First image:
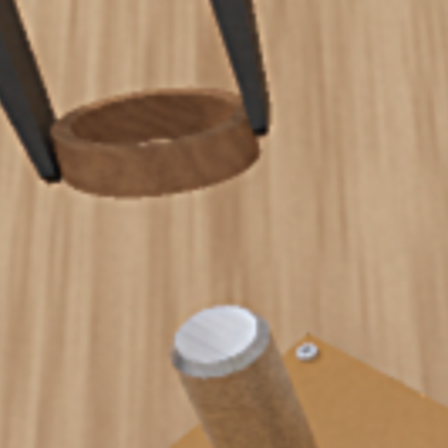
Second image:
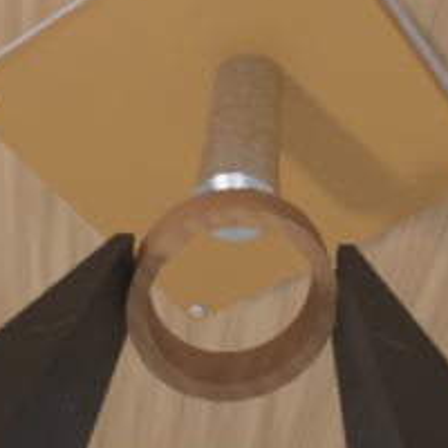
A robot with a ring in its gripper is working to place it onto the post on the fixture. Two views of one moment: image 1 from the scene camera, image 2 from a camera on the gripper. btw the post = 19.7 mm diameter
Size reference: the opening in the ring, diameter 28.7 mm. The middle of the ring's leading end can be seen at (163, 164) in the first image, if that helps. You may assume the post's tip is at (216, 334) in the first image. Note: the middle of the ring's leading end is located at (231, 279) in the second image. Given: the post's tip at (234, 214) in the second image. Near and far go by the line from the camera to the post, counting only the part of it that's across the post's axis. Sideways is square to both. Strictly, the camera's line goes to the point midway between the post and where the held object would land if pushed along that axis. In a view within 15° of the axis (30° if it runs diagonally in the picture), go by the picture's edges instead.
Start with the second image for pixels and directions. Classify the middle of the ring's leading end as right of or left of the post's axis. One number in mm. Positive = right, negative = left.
0.6
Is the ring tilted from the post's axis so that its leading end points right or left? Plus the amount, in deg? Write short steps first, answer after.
Leading end at (231, 279)
10 mm back along its center line: (235, 313)
If it were straight, that would be at (227, 327)
The difference has a component of 6.5 px right
At about 6.08 px/mm, that's 6.5 / 6.08 = 1.1 mm
Its rear end leans asin(1.1 / 10) = 6° that way, so its leading end points left
Answer: Left, 6°
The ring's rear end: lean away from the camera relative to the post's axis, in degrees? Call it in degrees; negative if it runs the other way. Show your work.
If it were straight, the ring would be seen about 48° from end-on
It's seen about 31° from end-on
Its rear end leans 48 - 31 = 17° towards the camera, so its leading end points away from the camera
Answer: -17
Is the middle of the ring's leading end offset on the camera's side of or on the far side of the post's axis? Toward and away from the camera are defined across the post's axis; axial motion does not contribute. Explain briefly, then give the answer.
The second image: leading end at (231, 279), post at (234, 214)
The first image: leading end at (163, 164), post at (216, 334)
Let g be the gap along the axis, d the offset away from the second image's camera, and s the offset to the right in the second image
s ≈ 0.6 mm
In the second image it looks 11.0 mm out along the axis: 0.69 g + 0.73 d = 11.0
In the first image it looks 31.5 mm out along the axis: 0.78 g - 0.6 d - 0.14 s = 31.5
Solving: g = 30.2 mm, d = -13.4 mm
Answer: Camera's side
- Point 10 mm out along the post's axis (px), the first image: (198, 294)
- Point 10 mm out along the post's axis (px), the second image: (231, 248)
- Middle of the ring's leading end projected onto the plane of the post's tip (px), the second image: (242, 168)
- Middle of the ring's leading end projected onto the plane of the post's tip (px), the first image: (216, 289)
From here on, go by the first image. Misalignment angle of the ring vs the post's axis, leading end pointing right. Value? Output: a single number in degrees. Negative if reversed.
-10
